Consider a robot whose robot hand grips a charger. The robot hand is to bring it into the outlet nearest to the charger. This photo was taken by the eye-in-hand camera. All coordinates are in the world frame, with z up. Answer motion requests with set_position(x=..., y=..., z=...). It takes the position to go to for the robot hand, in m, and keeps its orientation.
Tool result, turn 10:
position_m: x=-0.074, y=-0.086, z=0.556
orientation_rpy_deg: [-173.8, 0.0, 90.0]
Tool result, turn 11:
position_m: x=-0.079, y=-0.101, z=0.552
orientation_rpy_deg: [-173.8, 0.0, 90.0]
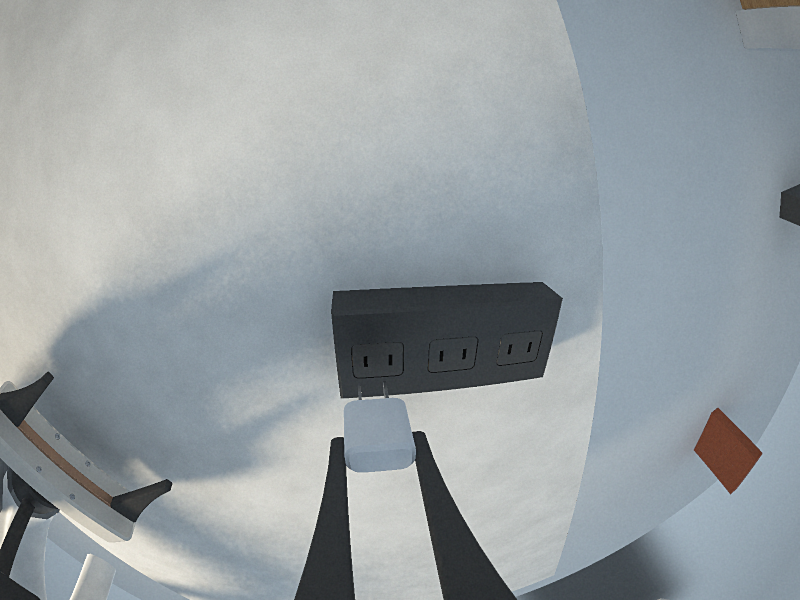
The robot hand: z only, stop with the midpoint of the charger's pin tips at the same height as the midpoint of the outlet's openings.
set_position(x=-0.079, y=-0.101, z=0.542)
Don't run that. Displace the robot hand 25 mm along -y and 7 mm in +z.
set_position(x=-0.079, y=-0.126, z=0.559)
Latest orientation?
[-173.8, 0.0, 90.0]
